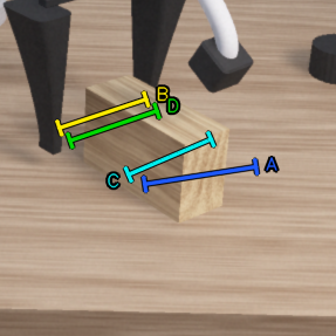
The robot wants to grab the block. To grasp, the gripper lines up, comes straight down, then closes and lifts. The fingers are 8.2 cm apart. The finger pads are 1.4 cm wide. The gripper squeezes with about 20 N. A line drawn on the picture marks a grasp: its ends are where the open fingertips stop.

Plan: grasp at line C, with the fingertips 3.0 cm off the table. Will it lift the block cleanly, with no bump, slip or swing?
Yes.
